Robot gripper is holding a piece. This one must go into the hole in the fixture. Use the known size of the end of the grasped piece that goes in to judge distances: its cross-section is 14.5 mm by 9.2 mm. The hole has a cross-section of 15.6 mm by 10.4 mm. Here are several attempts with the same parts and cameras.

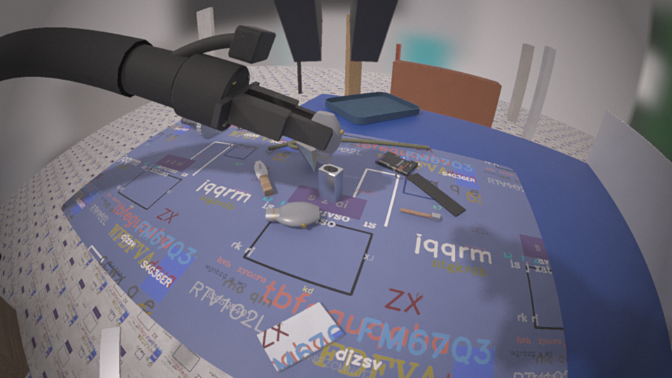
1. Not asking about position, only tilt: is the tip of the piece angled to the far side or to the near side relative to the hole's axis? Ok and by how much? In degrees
far side, 4°
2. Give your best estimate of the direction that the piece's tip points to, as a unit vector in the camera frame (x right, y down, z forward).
[-0.05, 0.75, 0.66]

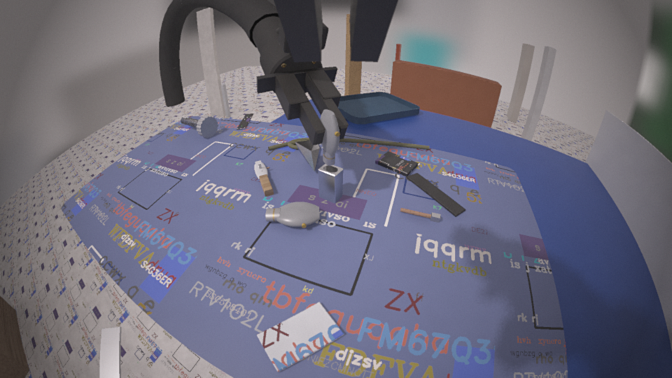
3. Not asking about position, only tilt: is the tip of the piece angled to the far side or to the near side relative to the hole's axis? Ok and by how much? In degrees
0°
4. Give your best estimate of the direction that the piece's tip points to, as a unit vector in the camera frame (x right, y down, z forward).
[-0.01, 0.79, 0.61]

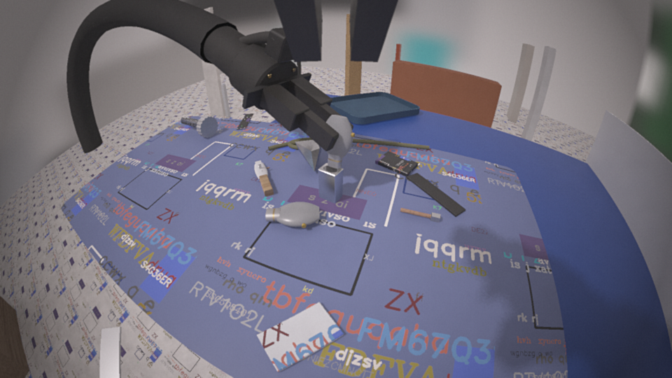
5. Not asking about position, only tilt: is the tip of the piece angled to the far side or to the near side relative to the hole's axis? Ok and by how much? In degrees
near side, 8°
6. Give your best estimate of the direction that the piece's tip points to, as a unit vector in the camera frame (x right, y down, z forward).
[-0.09, 0.86, 0.50]

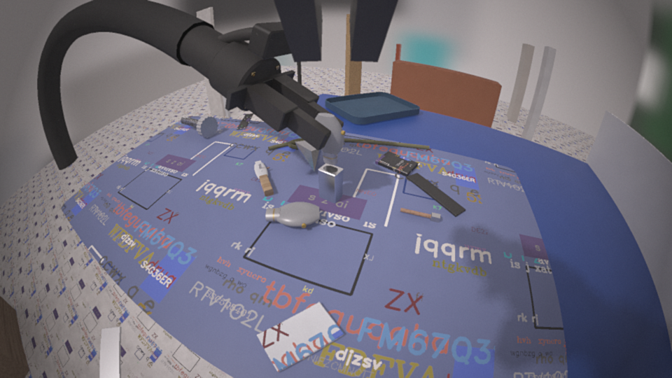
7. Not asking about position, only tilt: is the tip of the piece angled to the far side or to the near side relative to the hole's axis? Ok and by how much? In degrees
far side, 5°
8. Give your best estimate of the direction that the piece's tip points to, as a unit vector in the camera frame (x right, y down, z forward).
[0.06, 0.73, 0.68]

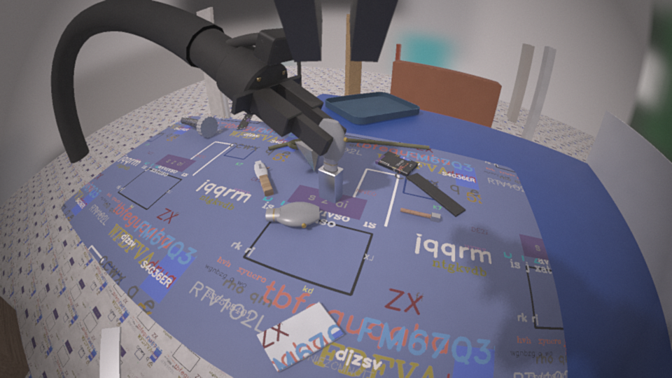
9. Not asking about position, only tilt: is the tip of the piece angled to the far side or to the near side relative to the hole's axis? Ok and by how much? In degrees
0°
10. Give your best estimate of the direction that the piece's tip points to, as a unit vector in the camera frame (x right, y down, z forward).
[-0.01, 0.79, 0.61]

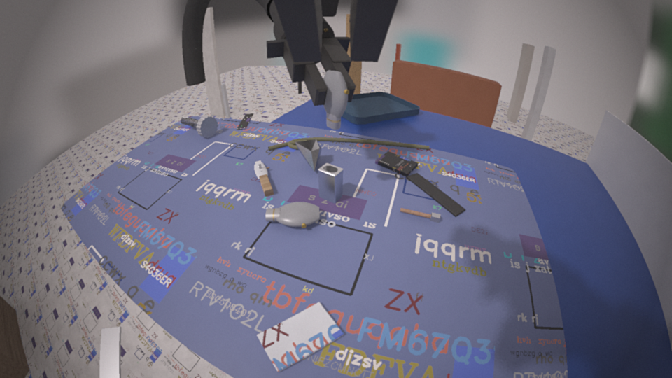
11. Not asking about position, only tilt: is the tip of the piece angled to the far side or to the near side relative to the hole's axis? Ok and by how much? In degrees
0°
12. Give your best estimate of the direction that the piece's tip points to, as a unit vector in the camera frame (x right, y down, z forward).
[-0.01, 0.79, 0.61]
